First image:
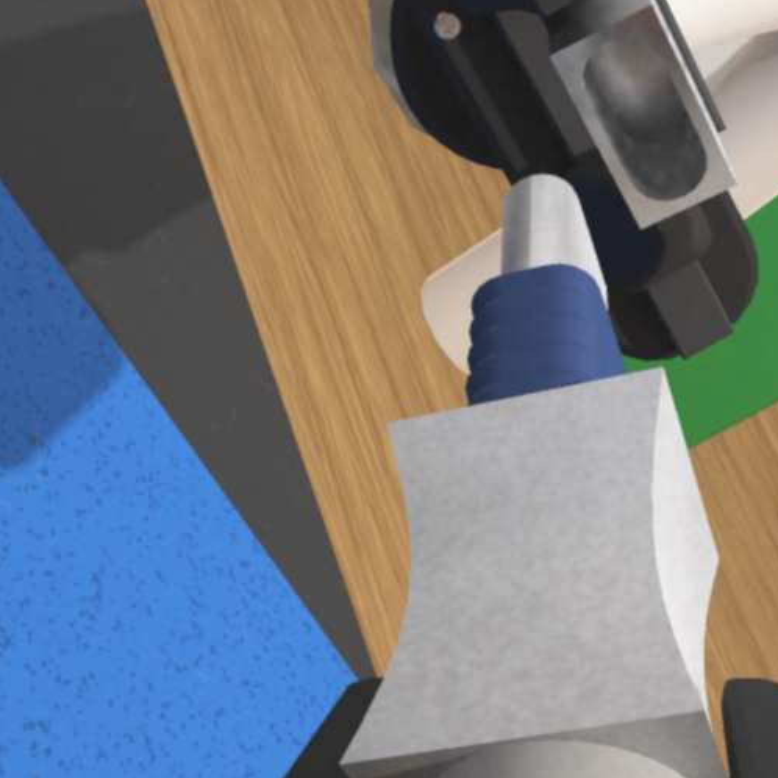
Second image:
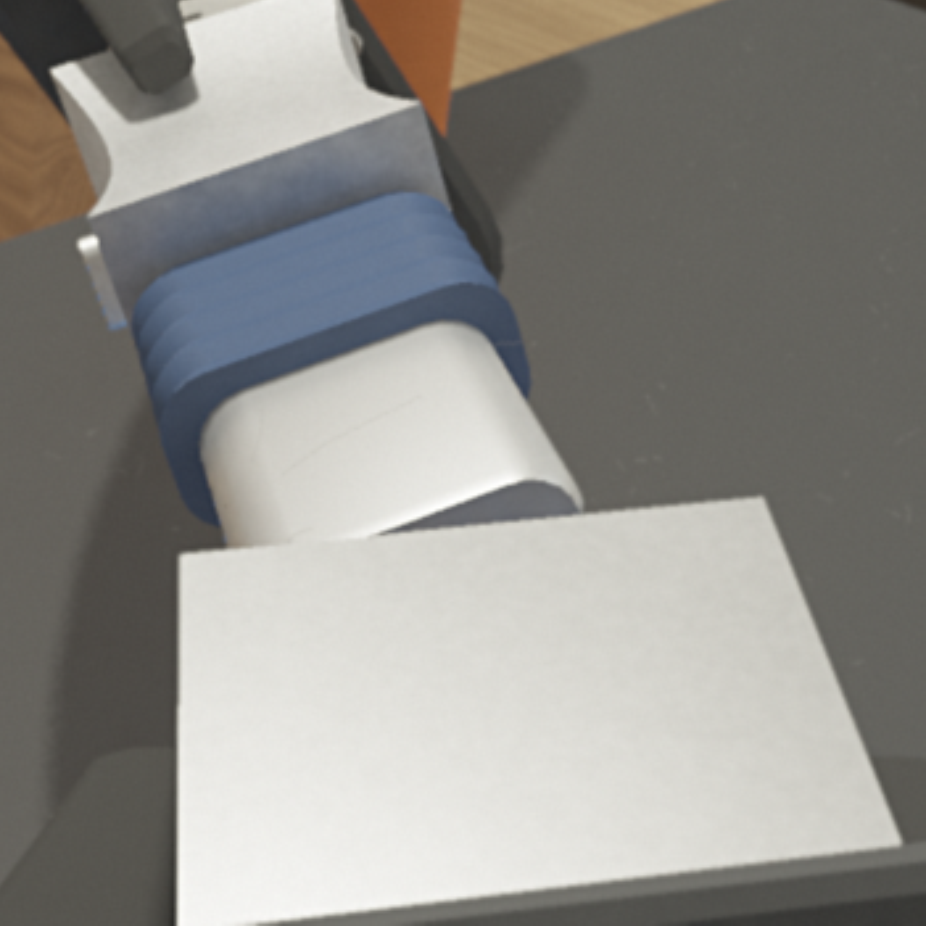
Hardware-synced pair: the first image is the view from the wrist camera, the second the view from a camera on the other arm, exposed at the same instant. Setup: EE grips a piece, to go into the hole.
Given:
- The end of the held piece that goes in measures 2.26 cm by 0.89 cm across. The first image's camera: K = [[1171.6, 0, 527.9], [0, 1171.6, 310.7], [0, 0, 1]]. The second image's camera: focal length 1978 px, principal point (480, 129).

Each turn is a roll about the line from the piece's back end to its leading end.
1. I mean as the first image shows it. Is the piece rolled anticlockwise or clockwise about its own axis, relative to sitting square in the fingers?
anticlockwise
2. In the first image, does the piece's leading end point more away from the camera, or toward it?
away
